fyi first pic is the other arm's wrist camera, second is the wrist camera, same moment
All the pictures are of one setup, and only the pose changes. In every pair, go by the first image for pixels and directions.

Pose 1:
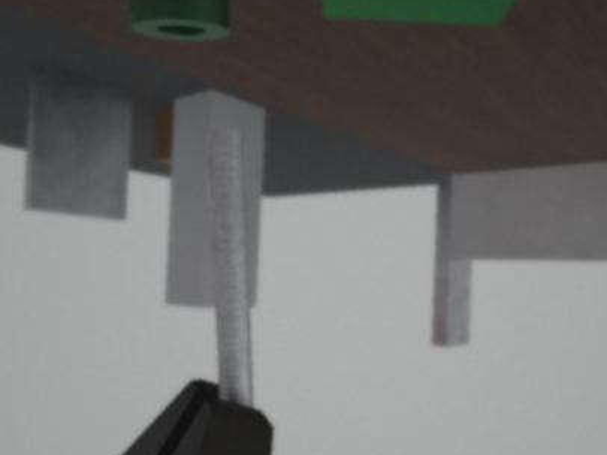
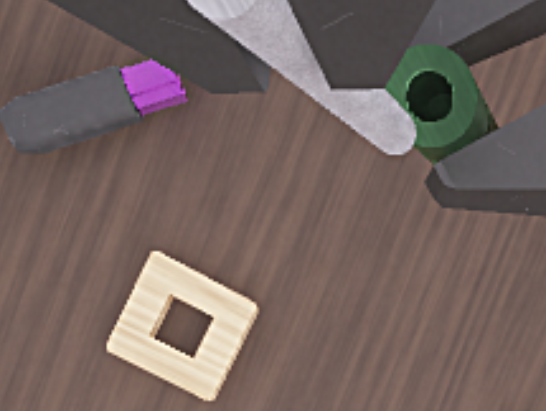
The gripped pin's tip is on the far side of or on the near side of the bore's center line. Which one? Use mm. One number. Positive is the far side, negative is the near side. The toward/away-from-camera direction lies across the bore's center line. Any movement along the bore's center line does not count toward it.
3.9

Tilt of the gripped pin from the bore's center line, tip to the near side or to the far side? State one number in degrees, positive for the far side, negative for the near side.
0
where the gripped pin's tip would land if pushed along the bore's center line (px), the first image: [222, 38]

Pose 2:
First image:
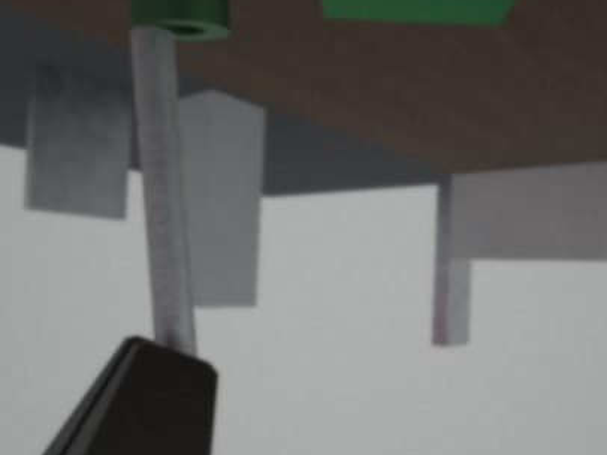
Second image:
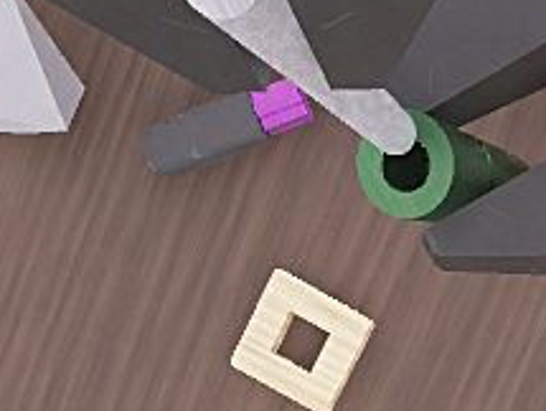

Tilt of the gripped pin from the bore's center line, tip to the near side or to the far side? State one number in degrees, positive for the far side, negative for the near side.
11
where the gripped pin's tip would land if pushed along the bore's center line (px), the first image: [151, 29]
